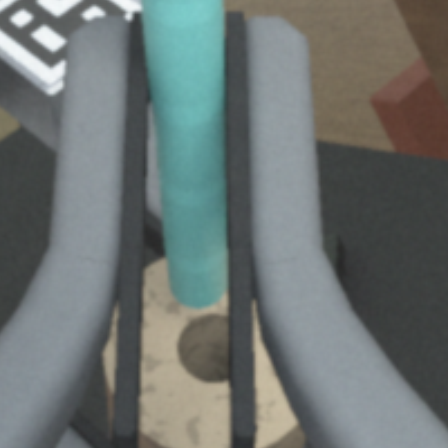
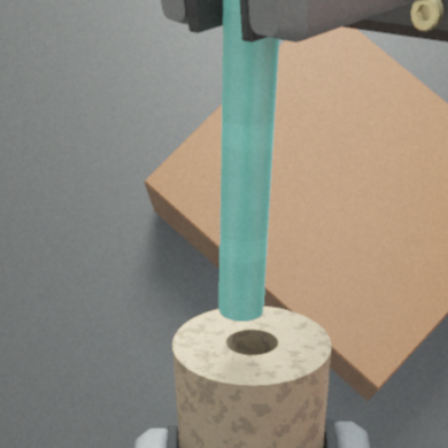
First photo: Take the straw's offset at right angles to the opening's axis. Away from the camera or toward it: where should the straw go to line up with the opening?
Toward it

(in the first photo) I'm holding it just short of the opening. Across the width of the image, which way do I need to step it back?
To the right.

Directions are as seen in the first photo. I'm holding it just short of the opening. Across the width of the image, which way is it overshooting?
To the left.

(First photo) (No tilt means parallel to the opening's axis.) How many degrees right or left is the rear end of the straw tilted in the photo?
2.8° left.

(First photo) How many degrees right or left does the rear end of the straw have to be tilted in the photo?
2.8° right.

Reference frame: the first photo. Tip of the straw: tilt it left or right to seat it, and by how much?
Left by 2.8°
